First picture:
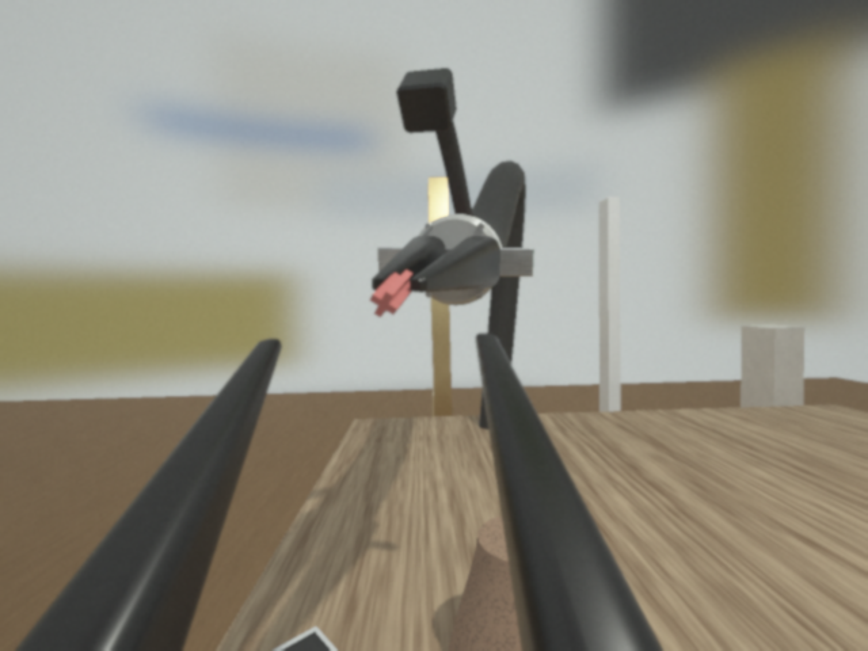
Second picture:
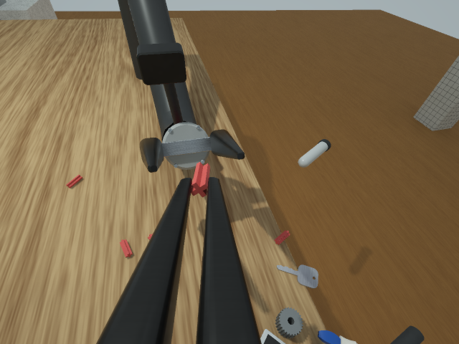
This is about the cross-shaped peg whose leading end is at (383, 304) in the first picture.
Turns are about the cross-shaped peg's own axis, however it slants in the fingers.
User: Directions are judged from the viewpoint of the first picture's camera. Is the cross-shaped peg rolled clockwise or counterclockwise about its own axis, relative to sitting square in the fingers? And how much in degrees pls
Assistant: clockwise, 31.4°

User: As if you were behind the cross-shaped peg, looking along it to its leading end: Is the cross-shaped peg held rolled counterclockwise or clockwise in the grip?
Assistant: counterclockwise

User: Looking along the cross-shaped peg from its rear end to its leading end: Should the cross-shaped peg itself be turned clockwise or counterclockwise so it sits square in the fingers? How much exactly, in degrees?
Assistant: clockwise, 31.4°

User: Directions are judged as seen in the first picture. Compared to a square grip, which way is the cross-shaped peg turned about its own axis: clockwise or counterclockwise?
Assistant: clockwise

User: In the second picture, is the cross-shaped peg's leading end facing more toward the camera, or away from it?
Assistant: away
